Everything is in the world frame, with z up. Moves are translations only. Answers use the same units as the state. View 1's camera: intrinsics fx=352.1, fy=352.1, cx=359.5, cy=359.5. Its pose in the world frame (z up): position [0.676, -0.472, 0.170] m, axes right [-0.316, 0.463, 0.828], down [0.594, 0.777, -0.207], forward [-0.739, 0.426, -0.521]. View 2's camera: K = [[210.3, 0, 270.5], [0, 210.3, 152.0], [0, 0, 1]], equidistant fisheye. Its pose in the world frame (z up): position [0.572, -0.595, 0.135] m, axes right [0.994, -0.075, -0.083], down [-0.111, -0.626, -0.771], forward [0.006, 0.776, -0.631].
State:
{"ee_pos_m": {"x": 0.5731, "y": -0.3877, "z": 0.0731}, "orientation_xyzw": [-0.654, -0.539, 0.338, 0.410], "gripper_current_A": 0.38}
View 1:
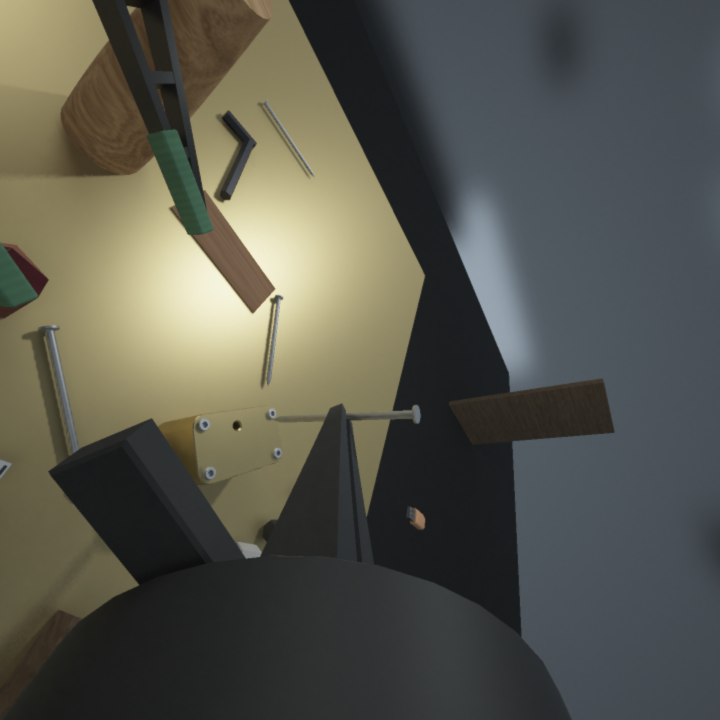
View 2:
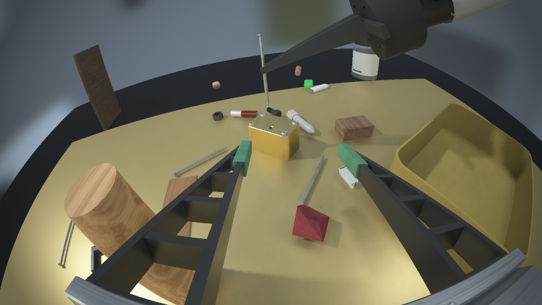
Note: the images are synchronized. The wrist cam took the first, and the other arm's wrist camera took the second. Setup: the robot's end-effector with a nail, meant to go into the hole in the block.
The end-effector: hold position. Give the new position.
{"x": 0.5731, "y": -0.3877, "z": 0.0731}

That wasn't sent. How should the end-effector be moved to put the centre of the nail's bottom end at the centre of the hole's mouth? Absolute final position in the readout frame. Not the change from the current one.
{"x": 0.5737, "y": -0.3881, "z": 0.0462}
